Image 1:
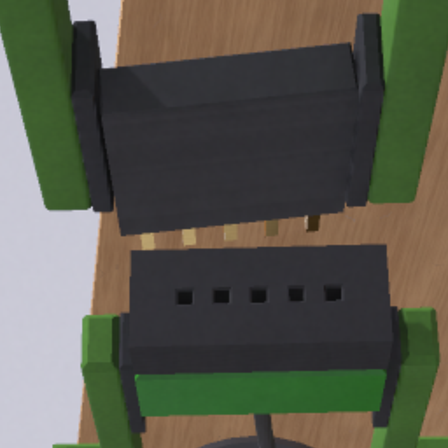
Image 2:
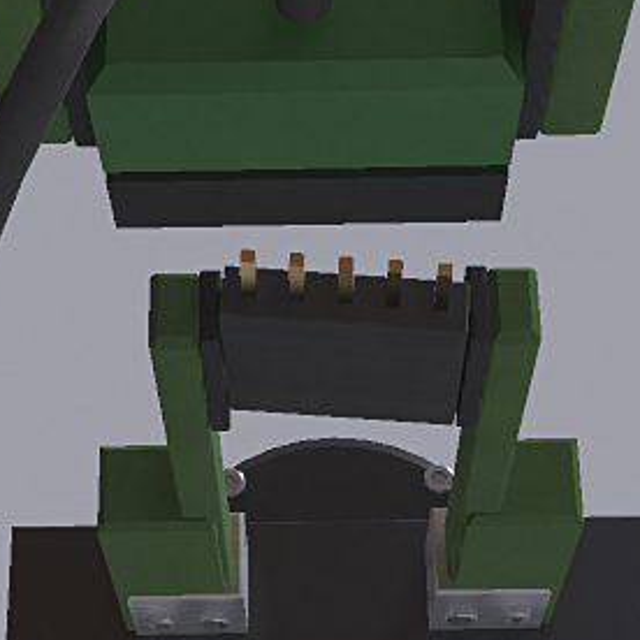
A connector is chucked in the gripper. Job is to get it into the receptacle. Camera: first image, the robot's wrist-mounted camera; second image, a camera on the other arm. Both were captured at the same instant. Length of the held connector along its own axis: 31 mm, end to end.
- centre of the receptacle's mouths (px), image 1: (259, 294)
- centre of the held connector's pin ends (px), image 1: (230, 235)
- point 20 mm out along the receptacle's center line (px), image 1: (259, 213)
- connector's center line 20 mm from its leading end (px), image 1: (228, 142)
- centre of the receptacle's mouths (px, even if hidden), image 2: (307, 153)
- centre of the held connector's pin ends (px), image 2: (346, 262)
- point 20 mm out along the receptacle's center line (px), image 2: (309, 253)
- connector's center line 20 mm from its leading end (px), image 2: (343, 351)
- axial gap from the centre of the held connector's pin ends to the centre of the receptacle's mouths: 18.3 mm
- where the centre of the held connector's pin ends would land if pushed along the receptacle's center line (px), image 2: (347, 171)
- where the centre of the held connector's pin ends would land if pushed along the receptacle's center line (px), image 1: (232, 308)
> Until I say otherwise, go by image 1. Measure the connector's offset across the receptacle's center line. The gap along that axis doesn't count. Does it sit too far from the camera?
No.
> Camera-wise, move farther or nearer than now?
Farther
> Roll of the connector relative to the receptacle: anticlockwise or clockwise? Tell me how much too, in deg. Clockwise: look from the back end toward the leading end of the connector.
6 deg anticlockwise
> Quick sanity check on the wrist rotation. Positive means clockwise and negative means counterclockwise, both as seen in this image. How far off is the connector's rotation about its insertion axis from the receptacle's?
-6°
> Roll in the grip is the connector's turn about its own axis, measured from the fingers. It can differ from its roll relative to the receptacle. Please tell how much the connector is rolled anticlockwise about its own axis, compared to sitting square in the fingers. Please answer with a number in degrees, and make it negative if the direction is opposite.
6
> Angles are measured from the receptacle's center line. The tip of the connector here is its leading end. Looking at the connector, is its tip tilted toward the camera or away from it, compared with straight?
away
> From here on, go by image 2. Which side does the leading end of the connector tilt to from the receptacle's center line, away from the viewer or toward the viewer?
away
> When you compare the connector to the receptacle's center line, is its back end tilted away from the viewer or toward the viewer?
toward
